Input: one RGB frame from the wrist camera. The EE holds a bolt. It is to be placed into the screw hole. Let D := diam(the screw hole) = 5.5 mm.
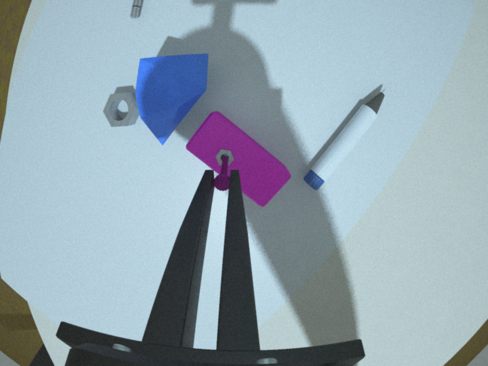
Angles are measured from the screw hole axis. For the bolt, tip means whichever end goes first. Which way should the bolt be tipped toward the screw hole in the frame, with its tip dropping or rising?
dropping
